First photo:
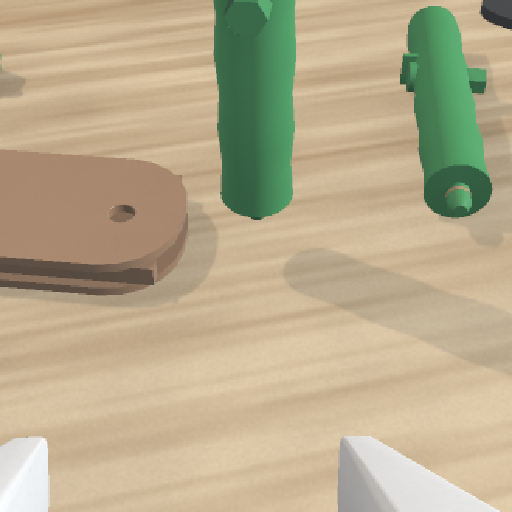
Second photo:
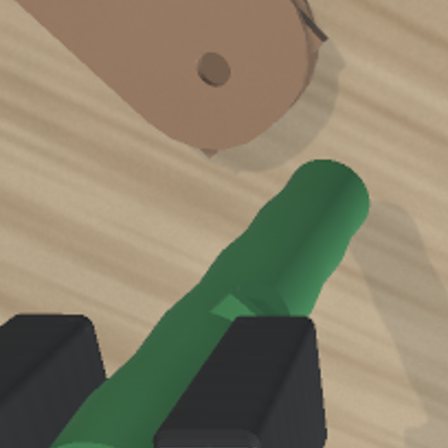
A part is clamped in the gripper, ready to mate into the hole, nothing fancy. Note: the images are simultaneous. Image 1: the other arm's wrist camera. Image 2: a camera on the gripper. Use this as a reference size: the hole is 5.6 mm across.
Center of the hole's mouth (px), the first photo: (121, 213)
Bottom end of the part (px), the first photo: (257, 215)
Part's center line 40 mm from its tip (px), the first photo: (255, 45)
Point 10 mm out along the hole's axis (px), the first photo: (116, 174)
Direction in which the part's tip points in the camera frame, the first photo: [0.03, 0.72, 0.69]
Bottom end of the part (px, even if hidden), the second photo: (338, 185)
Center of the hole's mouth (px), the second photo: (213, 69)
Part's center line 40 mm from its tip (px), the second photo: (259, 292)
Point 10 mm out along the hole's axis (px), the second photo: (190, 80)
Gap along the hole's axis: 1.1 mm
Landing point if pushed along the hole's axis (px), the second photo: (339, 183)
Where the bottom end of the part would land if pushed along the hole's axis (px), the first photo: (257, 219)
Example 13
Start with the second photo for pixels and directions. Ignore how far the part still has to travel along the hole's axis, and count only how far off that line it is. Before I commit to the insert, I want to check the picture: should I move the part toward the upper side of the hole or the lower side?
Move it toward the upper side in the picture.
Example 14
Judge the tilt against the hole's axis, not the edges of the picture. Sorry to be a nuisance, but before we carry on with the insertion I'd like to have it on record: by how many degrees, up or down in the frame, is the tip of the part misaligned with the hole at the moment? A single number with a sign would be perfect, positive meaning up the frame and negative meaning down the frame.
+3°
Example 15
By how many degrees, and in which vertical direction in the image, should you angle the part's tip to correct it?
3° down
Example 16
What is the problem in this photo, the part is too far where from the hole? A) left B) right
B
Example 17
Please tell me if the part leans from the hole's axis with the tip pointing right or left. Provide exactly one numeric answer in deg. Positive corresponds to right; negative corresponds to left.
3
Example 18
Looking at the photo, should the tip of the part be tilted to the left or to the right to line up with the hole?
To the left.
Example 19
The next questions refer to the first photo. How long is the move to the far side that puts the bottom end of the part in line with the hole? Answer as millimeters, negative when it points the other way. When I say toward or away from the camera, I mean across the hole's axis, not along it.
4.8
